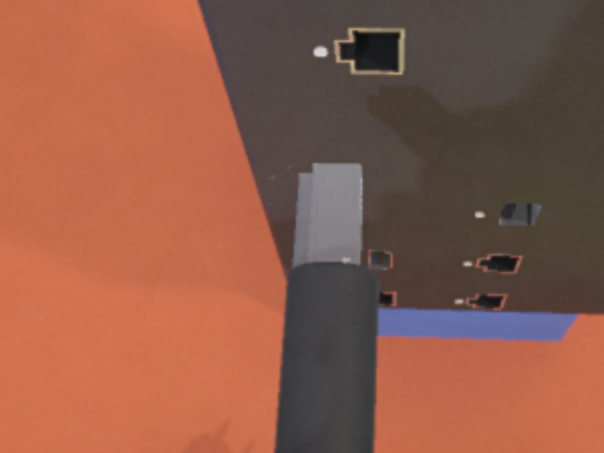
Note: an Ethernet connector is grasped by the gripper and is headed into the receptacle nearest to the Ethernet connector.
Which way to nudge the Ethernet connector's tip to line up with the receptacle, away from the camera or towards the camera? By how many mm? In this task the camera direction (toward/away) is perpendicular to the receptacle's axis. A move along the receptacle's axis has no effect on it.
2.2 mm towards
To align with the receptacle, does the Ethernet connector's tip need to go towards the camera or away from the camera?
Towards
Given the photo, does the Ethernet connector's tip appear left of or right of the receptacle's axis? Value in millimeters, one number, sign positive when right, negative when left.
-4.7
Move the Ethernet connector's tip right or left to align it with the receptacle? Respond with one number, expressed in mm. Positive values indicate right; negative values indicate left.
4.7
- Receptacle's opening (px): (376, 51)
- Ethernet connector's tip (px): (339, 179)
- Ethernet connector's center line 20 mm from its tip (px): (332, 315)
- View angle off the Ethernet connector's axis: 66°
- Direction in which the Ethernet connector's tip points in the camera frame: [0.04, -0.89, 0.45]
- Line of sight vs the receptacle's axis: 59°
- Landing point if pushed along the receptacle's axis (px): (345, 57)
